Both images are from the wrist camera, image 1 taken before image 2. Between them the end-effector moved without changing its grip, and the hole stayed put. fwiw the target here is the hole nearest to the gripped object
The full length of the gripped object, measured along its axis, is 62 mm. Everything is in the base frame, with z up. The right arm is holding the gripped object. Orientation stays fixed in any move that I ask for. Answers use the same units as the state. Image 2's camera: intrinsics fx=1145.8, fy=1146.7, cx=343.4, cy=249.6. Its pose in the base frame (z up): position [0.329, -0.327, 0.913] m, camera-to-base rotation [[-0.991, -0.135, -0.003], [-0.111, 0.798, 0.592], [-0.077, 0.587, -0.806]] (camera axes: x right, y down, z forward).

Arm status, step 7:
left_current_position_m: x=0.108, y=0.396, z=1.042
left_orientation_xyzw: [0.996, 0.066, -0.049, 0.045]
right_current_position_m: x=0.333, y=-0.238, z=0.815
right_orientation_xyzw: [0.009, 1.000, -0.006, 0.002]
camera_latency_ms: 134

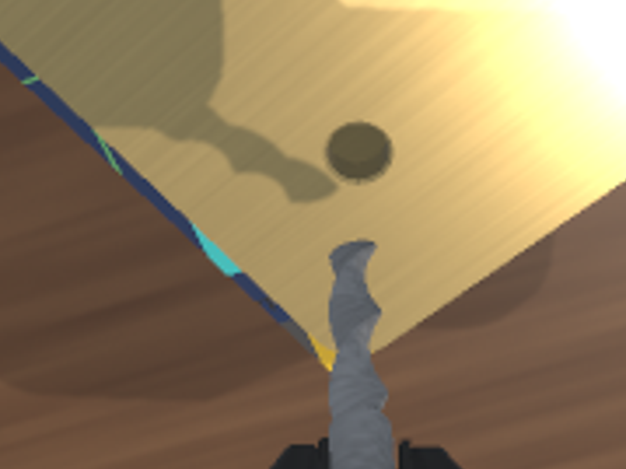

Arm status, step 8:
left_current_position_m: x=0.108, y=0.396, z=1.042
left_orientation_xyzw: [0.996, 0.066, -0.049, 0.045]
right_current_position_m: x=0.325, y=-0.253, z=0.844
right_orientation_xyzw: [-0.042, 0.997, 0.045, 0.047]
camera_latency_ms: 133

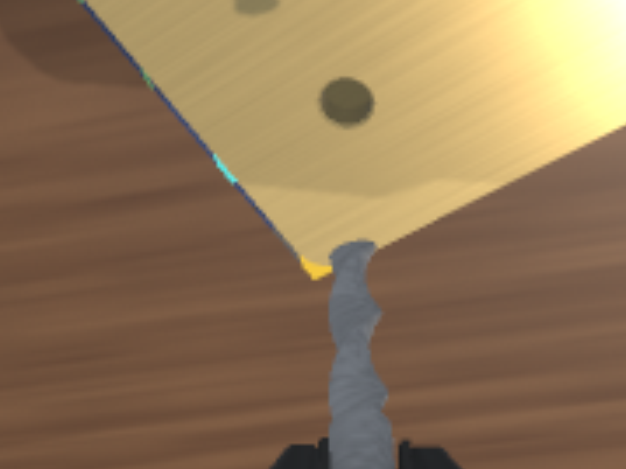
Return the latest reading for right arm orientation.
[-0.042, 0.997, 0.045, 0.047]
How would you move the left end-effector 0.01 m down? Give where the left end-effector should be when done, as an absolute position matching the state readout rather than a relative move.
x=0.108, y=0.396, z=1.032
